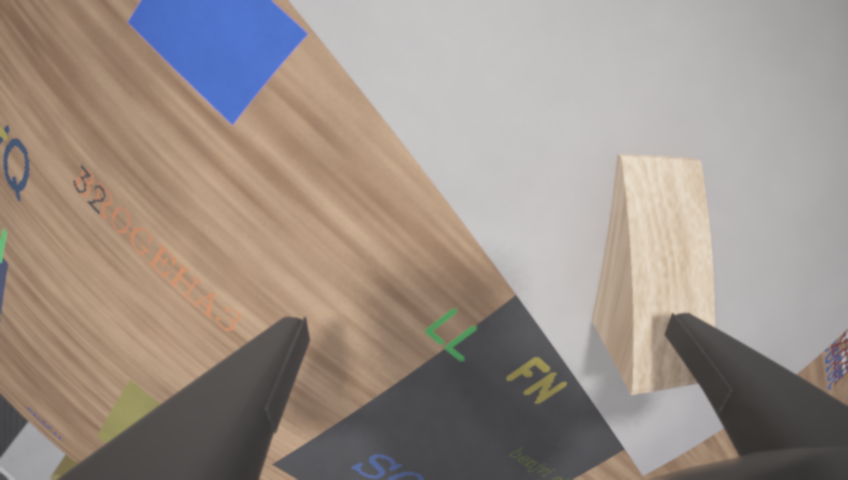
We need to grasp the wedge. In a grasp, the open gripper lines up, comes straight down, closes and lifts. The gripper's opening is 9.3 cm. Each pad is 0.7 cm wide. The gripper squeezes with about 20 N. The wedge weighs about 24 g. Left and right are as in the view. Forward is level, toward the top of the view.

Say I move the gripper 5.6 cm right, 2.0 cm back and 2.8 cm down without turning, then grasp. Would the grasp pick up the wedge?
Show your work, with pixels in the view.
Open fingertips: (512, 329) and (736, 316)
Their height above the table: 1.0 cm
Way in: clear.
The fingers overlap it by 2.9 cm from their tips.
Width at the pads: 2.9 cm
Once gripped, the pads press on it head-on.
Weight: about 24 g
Center of mass: (657, 285), 2.0 cm horizontally from the middle of where it's gripped
The pads can hold that.
Answer: Yes

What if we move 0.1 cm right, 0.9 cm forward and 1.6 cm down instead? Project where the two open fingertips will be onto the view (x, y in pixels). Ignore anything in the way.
(321, 264) and (652, 265)
